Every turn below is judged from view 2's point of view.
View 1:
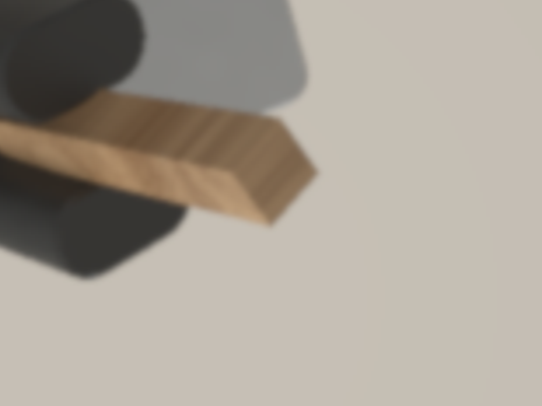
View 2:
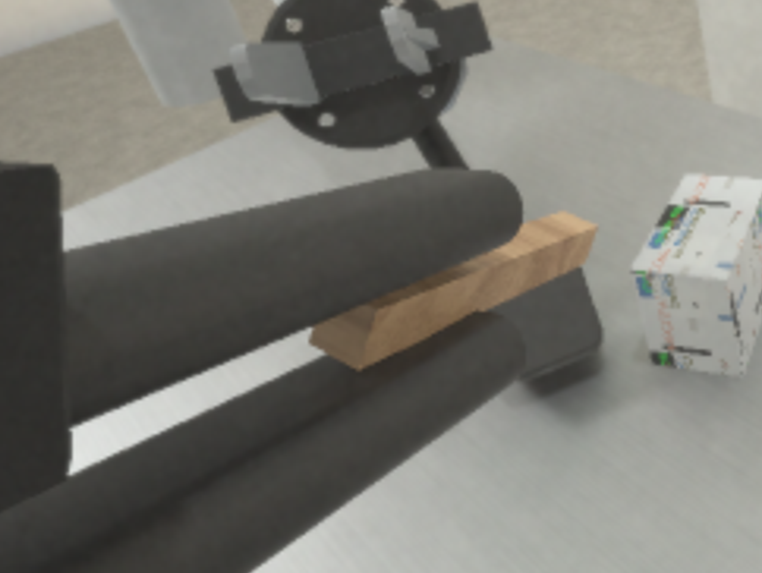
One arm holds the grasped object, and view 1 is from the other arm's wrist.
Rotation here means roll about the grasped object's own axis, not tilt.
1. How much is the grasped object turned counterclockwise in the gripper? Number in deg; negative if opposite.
-19
